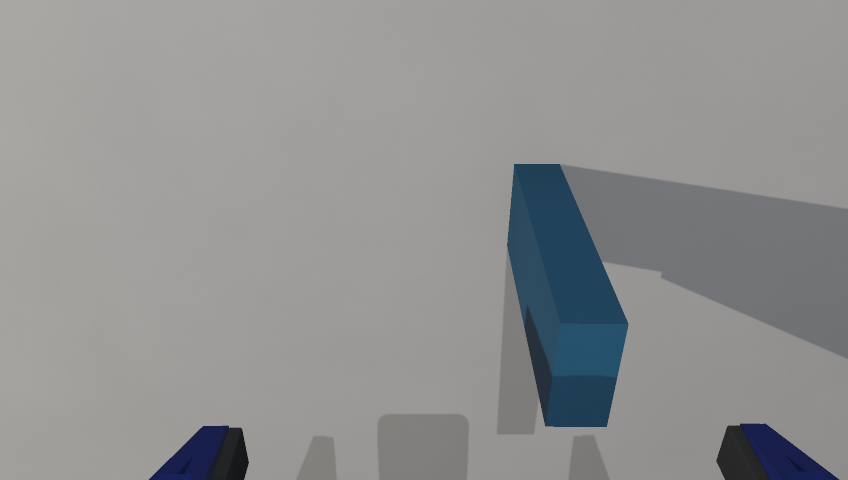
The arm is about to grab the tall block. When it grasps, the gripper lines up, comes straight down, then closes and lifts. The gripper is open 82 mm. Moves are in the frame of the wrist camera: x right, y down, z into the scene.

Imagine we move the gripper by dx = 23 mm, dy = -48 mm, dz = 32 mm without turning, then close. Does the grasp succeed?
No
